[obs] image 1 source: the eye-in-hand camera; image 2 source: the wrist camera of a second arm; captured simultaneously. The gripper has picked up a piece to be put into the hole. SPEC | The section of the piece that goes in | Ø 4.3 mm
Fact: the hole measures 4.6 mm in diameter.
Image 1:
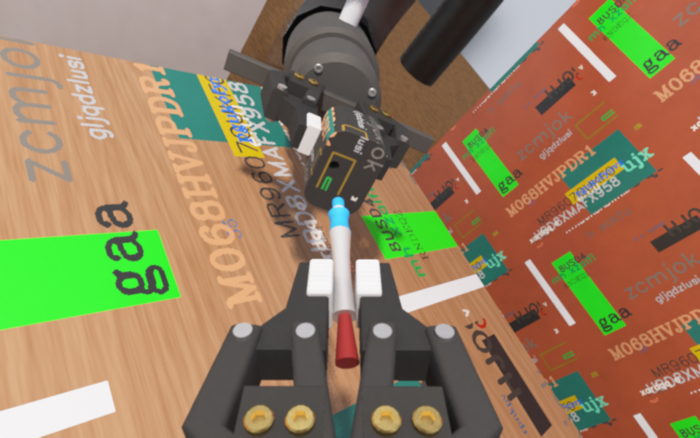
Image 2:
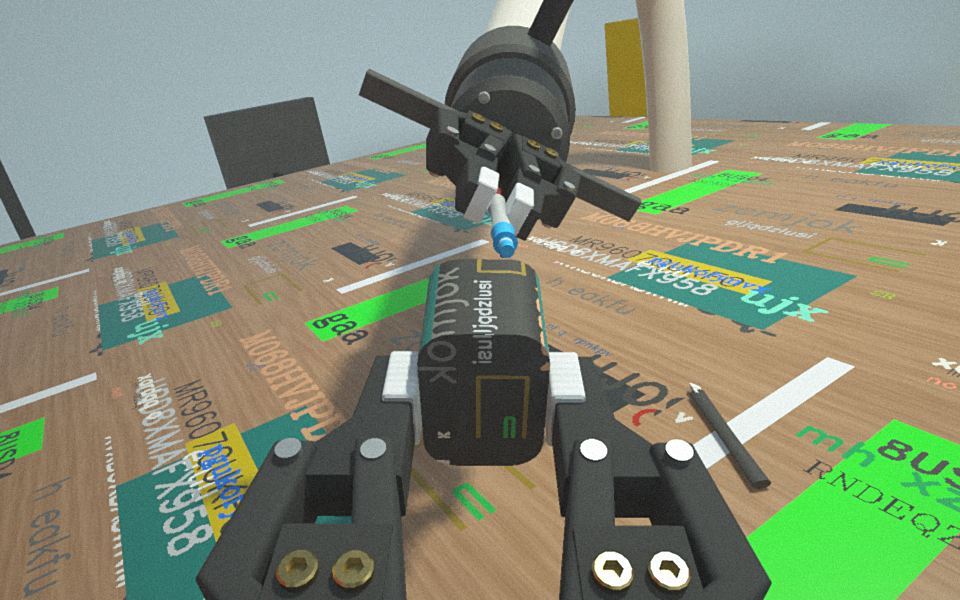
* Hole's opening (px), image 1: (334, 165)
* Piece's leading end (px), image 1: (338, 201)
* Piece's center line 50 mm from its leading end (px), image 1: (344, 319)
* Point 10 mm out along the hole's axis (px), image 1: (335, 177)
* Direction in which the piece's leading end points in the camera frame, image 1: [-0.06, -0.71, 0.70]
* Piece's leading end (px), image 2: (507, 251)
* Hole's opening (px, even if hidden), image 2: (508, 316)
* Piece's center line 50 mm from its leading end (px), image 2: (495, 203)
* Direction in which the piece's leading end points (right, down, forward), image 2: [0.05, 0.43, -0.90]
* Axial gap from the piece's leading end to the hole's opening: 30 mm
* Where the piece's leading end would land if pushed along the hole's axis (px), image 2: (511, 313)
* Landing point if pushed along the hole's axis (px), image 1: (334, 163)
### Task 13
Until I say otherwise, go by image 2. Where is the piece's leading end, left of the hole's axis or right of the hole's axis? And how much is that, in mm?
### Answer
Right, 1 mm
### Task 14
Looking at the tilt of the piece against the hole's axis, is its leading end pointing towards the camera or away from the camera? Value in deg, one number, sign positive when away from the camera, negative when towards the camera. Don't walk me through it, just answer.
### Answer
-9
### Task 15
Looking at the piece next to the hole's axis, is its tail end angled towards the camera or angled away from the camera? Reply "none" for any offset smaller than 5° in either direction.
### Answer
Away
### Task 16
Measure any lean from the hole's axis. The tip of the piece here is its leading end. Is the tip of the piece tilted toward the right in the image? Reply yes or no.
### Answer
yes
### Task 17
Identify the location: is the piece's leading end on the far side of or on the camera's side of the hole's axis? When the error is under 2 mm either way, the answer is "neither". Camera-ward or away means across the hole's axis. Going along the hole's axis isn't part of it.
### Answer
neither
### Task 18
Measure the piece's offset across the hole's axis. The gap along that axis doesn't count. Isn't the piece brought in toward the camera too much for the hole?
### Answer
Yes
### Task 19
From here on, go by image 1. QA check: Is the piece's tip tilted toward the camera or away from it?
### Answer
The tip is tilted 10° toward the camera.
